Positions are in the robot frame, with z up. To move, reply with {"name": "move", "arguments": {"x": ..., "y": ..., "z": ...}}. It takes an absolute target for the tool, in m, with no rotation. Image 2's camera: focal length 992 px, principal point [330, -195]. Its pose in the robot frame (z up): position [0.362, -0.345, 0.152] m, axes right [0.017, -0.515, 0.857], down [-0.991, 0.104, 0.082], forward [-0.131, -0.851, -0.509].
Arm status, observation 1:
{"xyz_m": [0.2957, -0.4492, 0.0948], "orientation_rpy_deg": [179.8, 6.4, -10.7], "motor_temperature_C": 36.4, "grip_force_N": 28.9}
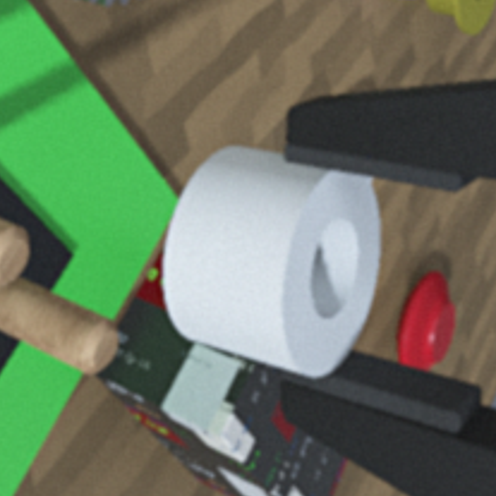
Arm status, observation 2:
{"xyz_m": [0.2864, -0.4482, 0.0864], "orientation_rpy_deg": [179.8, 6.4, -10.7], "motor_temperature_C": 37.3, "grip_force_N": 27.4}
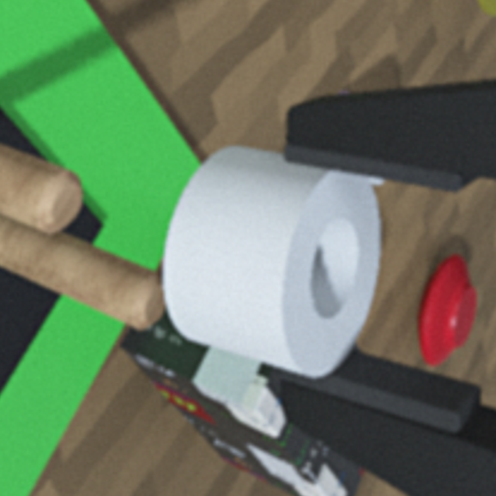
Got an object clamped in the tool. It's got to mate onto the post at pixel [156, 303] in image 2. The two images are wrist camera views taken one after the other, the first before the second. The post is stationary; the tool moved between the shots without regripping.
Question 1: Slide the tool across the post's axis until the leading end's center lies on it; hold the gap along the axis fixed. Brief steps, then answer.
Now at [0.2864, -0.4482, 0.0864]
Move by [-0.0081, 0.0060, 0.0000]
x: 0.2864 - 0.0081 = 0.2783
y: -0.4482 + 0.0060 = -0.4422
z: 0.0864 + 0.0000 = 0.0864
So: {"name": "move", "arguments": {"x": 0.2783, "y": -0.4422, "z": 0.0864}}

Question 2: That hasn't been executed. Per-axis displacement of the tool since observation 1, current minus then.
[-0.0093, 0.0010, -0.0084]
